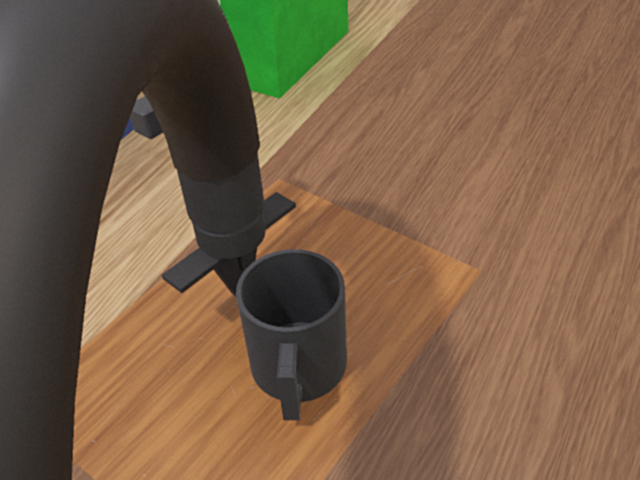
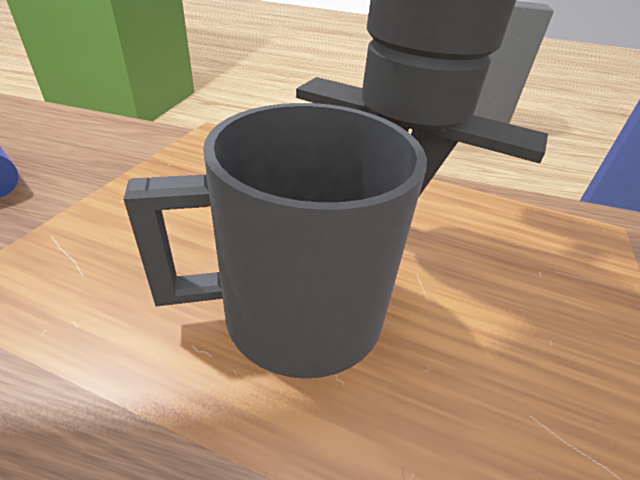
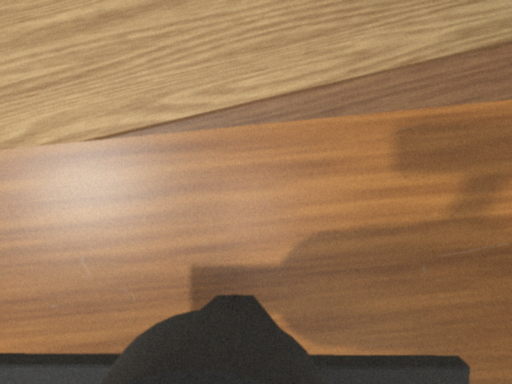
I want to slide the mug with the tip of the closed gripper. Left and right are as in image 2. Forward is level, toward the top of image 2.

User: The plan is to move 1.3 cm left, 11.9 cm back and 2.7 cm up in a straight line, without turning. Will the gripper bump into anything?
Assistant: Yes.
